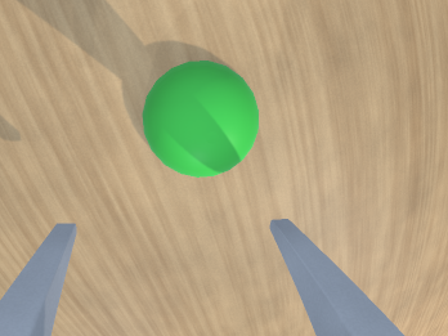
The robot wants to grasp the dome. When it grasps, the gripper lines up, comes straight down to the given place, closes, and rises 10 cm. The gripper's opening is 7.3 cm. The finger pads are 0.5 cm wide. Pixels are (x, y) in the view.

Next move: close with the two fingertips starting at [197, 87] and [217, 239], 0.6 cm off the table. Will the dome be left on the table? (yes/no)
yes
